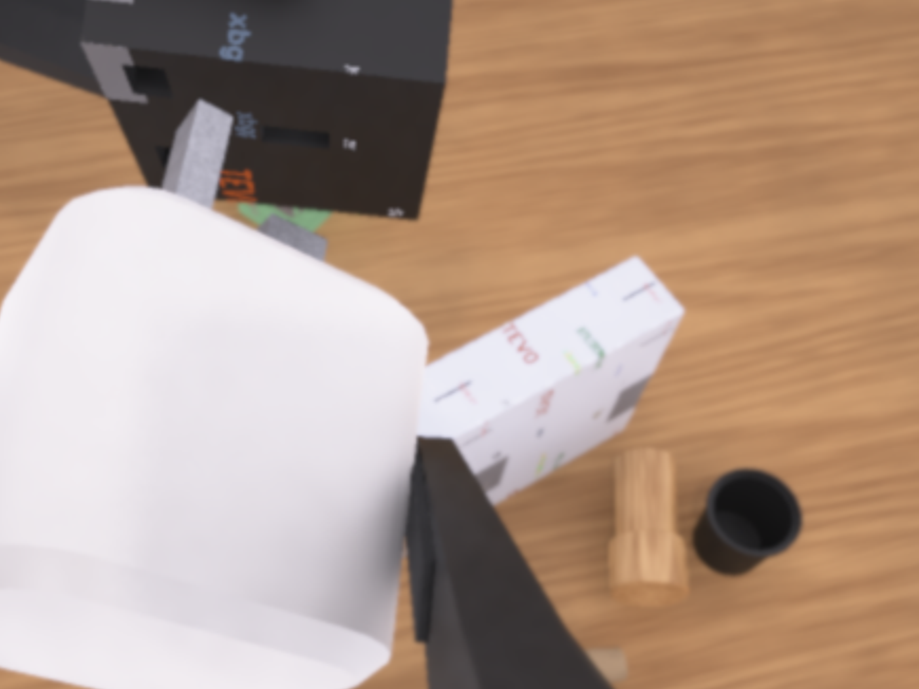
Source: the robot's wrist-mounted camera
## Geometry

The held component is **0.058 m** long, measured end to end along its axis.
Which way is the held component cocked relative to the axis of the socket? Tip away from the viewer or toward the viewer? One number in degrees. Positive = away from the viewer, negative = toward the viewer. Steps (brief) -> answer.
If it were straight, the held component would be seen about 70° from end-on
It's seen about 53° from end-on
Its rear end leans 70 - 53 = 17° toward the viewer, so its tip points away from the viewer
Final answer: 17
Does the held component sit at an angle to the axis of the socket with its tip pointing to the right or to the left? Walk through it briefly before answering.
Tip at (239, 205)
50 mm back along its center line: (155, 591)
If it were straight, that would be at (194, 613)
The difference has a component of 39.5 px to the left
At about 9.26 px/mm, that's 39.5 / 9.26 = 4.3 mm
Its rear end leans asin(4.3 / 50) = 5° that way, so its tip points to the right
Final answer: Right
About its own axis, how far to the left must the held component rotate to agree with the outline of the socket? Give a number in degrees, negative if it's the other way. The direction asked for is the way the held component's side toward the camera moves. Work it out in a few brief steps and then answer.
Across its tip, its midline runs from (152, 163) to (320, 244)
Matched to the socket, that would run from (146, 191) to (332, 219)
So it's rolled about 29° to the right
Final answer: 29
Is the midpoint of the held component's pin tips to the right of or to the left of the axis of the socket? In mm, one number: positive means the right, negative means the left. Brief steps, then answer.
Tip at (239, 205), socket at (237, 131)
Gap along the axis ≈ 12.0 mm
Pushed straight in, it lands at (249, 114)
Its miss has a component of 10.7 px to the right
Scale that way ≈ 8.01 px/mm
Offset = 10.7 / 8.01 = 1.3 mm
Final answer: 1.3
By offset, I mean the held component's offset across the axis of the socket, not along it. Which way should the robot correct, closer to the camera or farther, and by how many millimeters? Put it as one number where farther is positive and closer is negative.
+5.6 mm
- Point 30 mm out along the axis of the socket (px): (211, 356)
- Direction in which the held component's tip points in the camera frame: [0.11, -0.90, 0.42]
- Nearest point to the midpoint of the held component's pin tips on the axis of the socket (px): (227, 219)
